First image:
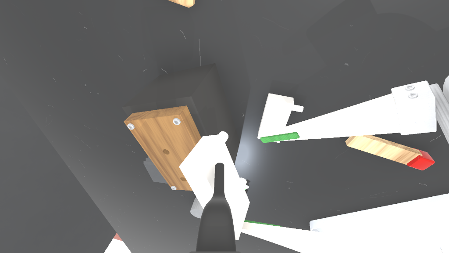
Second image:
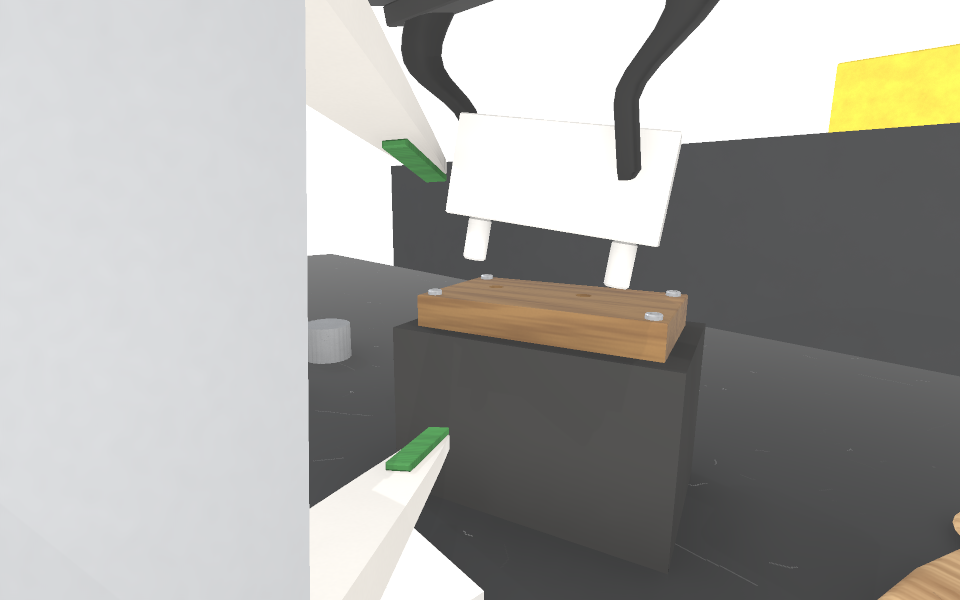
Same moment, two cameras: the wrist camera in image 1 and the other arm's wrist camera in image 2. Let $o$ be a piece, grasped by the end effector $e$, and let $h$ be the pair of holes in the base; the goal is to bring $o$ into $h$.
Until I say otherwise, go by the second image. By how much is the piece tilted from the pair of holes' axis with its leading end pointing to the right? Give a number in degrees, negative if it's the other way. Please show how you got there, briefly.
Leading end at [541, 272]
30 mm back along its center line: [560, 166]
If it were straight, that would be at [544, 164]
The difference has a component of 16.2 px to the right
At about 3.66 px/mm, that's 16.2 / 3.66 = 4.4 mm
Its rear end leans asin(4.4 / 30) = 8° that way, so its leading end points to the left
Answer: -8
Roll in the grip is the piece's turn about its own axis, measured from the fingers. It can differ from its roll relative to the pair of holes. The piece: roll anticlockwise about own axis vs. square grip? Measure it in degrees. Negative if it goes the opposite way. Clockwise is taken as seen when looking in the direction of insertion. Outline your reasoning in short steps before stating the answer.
Across its leading end, its midline runs from [464, 257] to [627, 289]
Square in the fingers, that would run from [481, 257] to [616, 290]
So it's rolled about 23° anticlockwise
Answer: +23
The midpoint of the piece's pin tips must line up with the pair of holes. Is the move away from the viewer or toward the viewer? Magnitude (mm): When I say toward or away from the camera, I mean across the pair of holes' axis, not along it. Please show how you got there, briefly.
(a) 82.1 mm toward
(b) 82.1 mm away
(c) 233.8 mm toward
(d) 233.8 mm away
The second image: leading end at [541, 272], pair of holes at [538, 290]
The first image: leading end at [233, 159], pair of holes at [175, 166]
Let g be the gap along the axis, d the offset away from the second image's camera, and s the offset to the right in the second image
s ≈ 0.9 mm
In the second image it looks 5.3 mm out along the axis: 0.98 g + 0.18 d = 5.3
In the first image it looks 34.5 mm across the axis (right is positive): -0.43 d - 0.9 s = 34.5
Solving: g = 20.5 mm, d = -82.1 mm
Answer: b
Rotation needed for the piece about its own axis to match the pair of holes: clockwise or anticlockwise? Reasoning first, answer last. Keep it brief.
Across its leading end, its midline runs from [464, 257] to [627, 289]
Matched to the pair of holes, that would run from [468, 257] to [626, 290]
So it's rolled about 6° anticlockwise
Answer: Clockwise
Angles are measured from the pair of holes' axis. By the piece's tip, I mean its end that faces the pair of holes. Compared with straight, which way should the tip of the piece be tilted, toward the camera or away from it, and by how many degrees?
Away from the camera, 3°
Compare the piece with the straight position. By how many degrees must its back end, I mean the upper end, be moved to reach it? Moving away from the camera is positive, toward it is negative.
-3°
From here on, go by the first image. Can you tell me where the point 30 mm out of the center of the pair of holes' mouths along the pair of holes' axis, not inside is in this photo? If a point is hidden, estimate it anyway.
[161, 191]
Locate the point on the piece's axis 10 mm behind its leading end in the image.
[229, 168]
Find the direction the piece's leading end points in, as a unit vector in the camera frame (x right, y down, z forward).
[0.35, -0.52, 0.78]
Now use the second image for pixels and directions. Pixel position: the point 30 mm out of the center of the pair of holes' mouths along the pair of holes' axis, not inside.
[540, 224]
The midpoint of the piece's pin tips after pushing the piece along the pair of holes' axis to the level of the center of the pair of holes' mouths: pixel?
[539, 341]
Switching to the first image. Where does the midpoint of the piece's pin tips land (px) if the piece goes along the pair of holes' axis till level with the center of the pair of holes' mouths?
[238, 140]
